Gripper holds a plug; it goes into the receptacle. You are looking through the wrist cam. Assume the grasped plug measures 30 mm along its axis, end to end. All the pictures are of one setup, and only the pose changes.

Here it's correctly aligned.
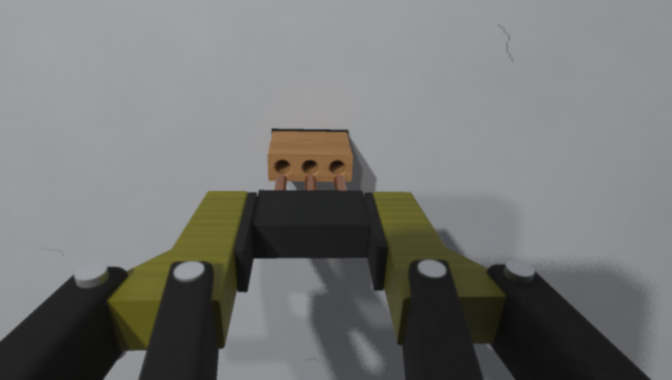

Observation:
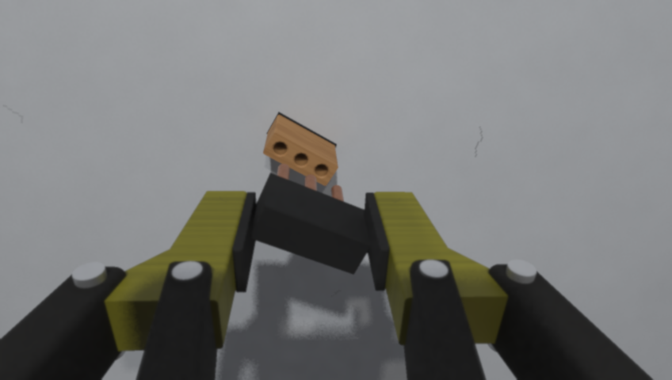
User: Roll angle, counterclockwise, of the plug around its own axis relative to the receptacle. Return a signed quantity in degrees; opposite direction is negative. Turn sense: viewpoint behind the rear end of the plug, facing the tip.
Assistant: +6
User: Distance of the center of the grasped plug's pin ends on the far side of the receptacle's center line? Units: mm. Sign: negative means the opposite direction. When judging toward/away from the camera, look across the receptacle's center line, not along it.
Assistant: -6
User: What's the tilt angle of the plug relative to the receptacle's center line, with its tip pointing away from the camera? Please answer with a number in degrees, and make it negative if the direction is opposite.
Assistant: 0
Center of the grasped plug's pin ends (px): x=310, y=179
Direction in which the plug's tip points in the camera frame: [-0.06, -0.46, 0.88]
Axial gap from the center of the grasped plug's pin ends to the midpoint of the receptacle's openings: 26 mm

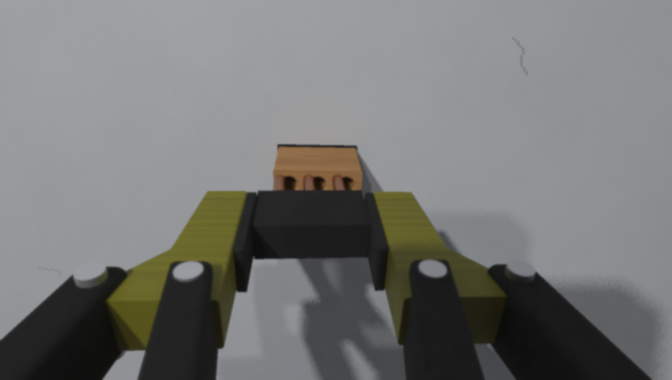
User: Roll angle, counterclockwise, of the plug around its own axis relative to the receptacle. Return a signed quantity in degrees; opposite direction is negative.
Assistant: 0
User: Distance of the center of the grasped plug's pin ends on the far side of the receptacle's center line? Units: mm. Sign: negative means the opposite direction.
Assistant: -2
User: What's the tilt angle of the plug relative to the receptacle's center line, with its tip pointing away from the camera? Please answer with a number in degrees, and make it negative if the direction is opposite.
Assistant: -3
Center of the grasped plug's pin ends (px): x=308, y=179
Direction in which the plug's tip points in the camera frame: [-0.08, -0.47, 0.88]
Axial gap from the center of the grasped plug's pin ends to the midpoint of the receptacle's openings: 1 mm

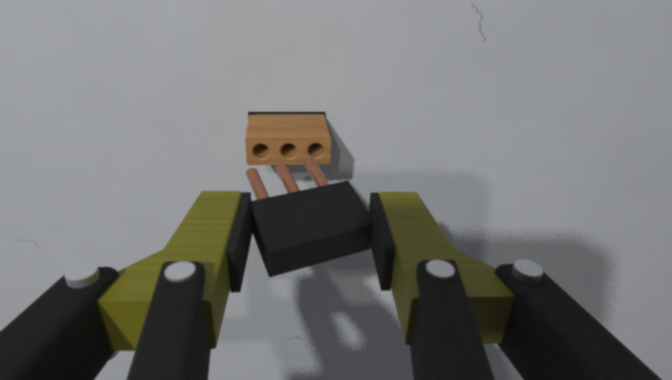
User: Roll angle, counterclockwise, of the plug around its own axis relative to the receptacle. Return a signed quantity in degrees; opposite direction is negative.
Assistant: 0
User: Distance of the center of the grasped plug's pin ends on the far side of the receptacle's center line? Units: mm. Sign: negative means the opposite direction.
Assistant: -1
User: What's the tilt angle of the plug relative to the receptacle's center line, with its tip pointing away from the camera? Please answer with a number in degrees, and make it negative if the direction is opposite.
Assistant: -13
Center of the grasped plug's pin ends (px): x=281, y=166
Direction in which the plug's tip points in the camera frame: [-0.40, -0.65, 0.65]
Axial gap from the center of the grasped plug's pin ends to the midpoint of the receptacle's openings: 12 mm

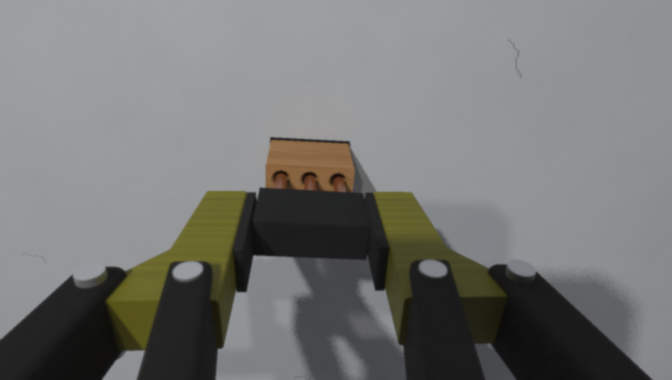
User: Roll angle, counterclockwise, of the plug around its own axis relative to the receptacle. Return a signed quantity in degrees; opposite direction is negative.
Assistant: -1
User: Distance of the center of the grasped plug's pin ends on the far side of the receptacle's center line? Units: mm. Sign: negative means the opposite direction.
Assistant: -1
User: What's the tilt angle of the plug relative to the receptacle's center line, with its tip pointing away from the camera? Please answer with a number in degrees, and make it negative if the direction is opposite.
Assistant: 0
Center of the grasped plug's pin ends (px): x=309, y=180
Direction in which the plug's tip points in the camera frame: [-0.07, -0.45, 0.89]
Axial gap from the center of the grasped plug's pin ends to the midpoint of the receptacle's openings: 1 mm

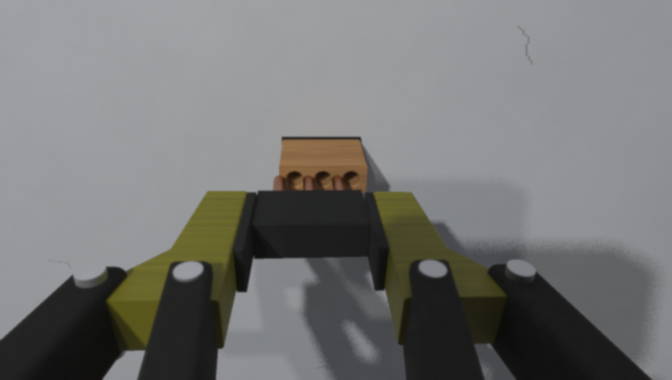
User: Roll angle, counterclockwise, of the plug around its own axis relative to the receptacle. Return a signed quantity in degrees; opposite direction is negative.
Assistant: -1
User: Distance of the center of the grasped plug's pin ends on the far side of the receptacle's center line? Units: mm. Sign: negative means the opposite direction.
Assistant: -1
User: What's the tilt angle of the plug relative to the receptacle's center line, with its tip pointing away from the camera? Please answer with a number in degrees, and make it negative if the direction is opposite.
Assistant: +2
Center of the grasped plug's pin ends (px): x=308, y=180
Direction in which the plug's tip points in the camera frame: [-0.08, -0.45, 0.89]
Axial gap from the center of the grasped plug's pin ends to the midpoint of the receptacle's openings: 2 mm

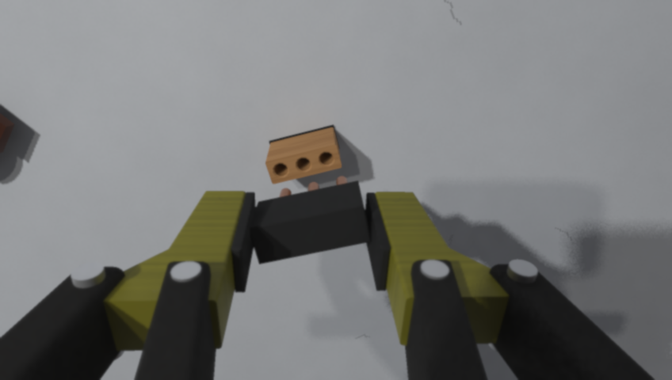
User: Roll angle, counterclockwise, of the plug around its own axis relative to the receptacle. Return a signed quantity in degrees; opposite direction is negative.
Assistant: -2
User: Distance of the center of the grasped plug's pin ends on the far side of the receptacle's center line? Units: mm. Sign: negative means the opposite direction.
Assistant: -4
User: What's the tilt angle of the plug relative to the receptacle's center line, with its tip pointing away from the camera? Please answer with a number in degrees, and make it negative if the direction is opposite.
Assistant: +6
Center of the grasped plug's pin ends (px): x=313, y=187
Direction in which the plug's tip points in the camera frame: [-0.02, -0.34, 0.94]
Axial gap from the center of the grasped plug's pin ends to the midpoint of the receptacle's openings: 26 mm

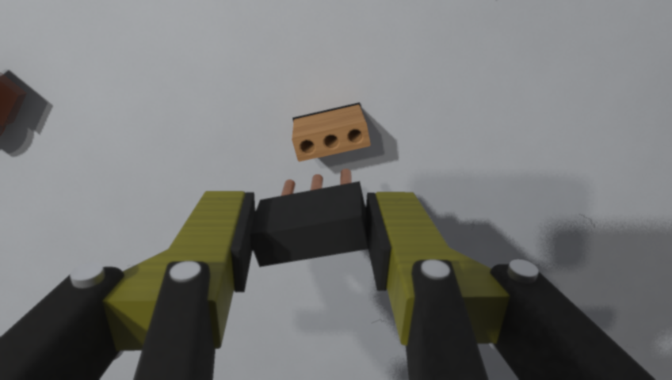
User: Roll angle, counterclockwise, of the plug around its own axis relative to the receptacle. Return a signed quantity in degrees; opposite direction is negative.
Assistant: 0
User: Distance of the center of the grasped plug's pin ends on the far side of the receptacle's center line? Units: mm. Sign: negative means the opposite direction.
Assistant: +1
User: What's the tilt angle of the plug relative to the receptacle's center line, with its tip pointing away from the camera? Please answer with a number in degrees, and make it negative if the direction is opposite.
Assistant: -1
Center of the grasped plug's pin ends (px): x=317, y=179
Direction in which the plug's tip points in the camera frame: [0.03, -0.47, 0.88]
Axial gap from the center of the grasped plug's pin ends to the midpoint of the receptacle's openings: 24 mm
